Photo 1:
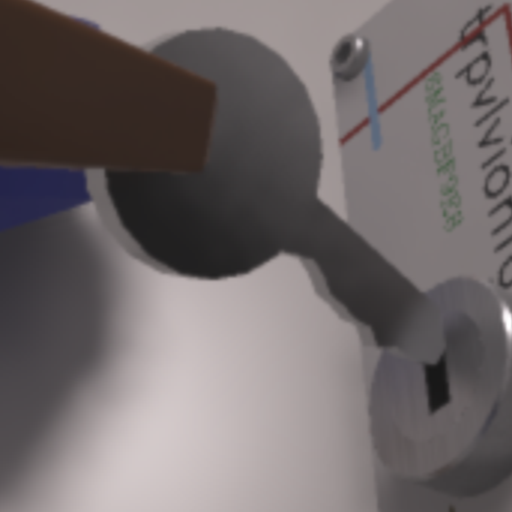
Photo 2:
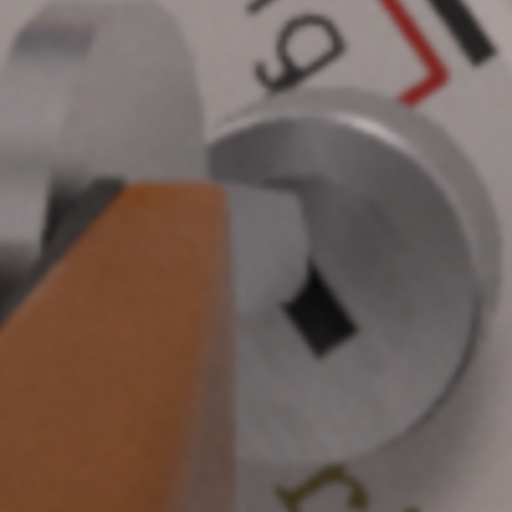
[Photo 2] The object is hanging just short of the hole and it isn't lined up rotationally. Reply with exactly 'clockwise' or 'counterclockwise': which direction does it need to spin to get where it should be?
counterclockwise
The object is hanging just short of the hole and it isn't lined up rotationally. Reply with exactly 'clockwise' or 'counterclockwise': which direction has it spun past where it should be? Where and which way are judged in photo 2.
clockwise
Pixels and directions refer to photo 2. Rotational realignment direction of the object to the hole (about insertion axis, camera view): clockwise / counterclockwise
counterclockwise
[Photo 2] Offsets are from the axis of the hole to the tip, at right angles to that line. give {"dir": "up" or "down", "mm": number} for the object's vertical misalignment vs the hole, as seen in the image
{"dir": "up", "mm": 1.8}
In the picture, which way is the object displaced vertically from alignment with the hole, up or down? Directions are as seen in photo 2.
Up
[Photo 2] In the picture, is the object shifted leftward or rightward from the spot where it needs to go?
It's shifted leftward.
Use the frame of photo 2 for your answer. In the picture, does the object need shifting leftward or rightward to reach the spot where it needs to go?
It needs shifting rightward.
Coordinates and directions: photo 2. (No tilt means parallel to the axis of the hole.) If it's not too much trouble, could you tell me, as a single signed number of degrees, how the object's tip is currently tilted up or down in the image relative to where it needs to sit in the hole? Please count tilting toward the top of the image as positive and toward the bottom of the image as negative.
-16.7°
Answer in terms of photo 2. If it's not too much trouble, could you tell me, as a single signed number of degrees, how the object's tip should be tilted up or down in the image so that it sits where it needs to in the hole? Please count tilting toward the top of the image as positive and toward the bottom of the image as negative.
+16.7°
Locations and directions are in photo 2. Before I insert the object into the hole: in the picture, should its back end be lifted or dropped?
Dropped
